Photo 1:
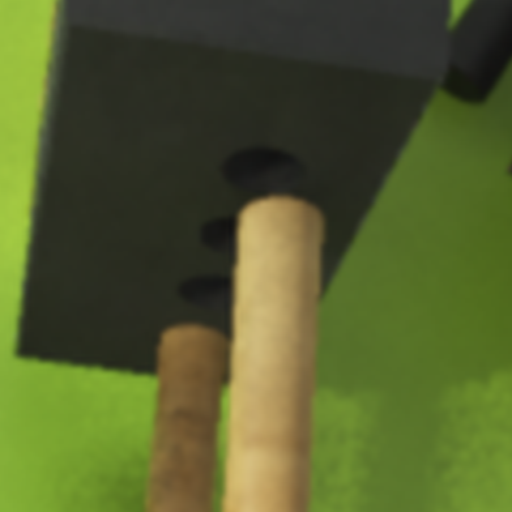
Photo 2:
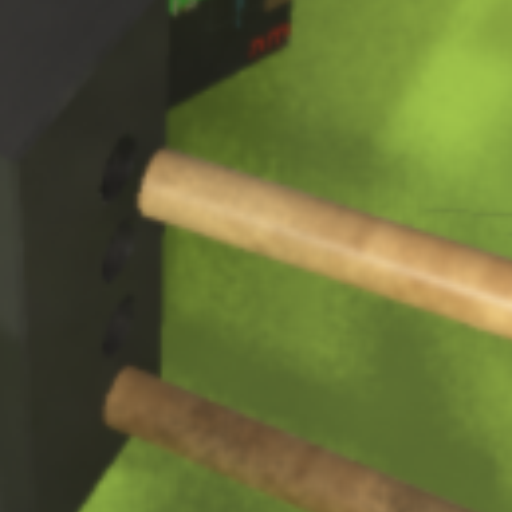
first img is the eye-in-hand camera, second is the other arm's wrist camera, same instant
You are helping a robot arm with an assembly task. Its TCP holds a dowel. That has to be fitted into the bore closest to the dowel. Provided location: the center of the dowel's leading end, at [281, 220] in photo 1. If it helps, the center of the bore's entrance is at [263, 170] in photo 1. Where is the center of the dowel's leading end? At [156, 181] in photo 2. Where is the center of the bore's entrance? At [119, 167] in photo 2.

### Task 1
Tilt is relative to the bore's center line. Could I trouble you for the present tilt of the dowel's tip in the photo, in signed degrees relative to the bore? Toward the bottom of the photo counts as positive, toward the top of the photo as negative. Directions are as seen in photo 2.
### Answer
+2°
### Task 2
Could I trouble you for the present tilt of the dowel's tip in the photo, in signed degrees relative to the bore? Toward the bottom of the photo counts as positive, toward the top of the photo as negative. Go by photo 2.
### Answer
+2°
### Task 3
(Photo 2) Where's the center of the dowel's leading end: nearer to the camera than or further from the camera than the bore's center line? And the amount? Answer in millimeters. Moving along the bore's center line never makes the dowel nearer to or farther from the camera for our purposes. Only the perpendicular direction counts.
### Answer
further, 3.3 mm
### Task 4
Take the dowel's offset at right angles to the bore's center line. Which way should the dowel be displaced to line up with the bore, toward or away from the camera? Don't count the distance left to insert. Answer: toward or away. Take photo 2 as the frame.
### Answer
toward
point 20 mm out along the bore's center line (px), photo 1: [243, 408]
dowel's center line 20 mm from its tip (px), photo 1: [269, 453]
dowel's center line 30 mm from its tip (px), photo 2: [471, 285]
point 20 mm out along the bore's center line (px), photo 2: [322, 244]
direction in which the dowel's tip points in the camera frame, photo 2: [-0.87, -0.30, 0.40]
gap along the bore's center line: 2.6 mm
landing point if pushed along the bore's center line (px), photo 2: [130, 172]
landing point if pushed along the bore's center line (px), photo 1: [283, 190]
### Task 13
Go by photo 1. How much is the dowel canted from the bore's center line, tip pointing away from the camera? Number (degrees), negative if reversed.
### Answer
2
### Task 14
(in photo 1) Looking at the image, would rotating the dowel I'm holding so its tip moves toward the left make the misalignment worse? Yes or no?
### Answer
Yes
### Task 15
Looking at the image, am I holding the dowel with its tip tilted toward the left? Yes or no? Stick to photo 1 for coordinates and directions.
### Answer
Yes
